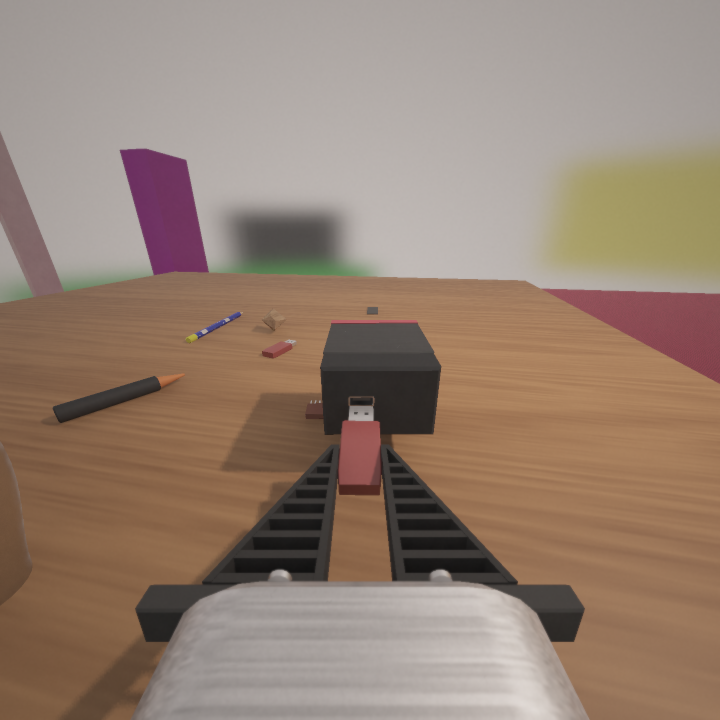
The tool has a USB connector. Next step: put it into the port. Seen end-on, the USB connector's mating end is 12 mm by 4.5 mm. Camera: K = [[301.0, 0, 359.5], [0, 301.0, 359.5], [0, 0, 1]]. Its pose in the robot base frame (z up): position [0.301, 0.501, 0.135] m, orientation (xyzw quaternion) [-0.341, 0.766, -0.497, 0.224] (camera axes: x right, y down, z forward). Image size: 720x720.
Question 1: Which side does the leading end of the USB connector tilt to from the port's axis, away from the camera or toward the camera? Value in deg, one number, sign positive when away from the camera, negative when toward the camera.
-8
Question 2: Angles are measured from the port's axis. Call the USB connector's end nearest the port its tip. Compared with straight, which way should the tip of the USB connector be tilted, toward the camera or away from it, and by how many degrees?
Away from the camera, 8°
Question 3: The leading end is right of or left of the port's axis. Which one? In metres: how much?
0.0001 m left
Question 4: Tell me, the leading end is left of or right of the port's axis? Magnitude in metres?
0.0001 m left
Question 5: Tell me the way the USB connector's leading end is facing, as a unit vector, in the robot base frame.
[0.72, -0.68, 0.14]
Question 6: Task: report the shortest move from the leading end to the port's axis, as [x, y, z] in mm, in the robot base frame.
[0.0, 0.0, -0.1]
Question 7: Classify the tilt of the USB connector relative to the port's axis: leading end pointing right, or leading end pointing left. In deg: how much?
1° right
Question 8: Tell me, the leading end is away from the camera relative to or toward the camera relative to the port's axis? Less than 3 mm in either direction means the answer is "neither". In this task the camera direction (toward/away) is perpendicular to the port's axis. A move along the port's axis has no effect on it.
neither
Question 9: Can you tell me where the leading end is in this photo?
(361, 409)
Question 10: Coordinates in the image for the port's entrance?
(361, 401)
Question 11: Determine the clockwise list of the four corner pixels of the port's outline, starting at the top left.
(349, 397), (372, 397), (372, 405), (349, 405)
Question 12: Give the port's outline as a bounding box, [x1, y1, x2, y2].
[349, 397, 372, 405]
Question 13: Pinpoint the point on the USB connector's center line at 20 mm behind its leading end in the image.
(360, 438)
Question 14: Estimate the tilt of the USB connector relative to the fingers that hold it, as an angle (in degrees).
14
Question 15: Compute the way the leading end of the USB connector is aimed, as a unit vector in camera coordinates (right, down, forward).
[0.02, -0.53, 0.85]
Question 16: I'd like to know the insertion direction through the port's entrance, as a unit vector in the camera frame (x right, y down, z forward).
[0.00, -0.40, 0.91]
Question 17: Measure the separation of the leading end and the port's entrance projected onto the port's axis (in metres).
0.0074
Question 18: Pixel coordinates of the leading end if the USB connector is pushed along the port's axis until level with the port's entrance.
(361, 401)
